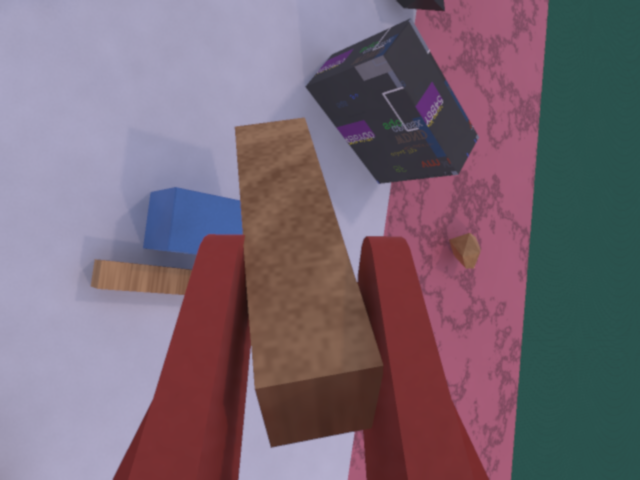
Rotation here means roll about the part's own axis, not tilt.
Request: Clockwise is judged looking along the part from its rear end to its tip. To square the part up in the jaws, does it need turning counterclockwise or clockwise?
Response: clockwise
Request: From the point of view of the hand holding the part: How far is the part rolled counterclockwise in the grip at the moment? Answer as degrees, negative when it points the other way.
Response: 5
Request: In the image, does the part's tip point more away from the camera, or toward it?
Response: away
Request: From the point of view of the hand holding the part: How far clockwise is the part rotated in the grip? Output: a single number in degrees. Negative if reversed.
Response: -5
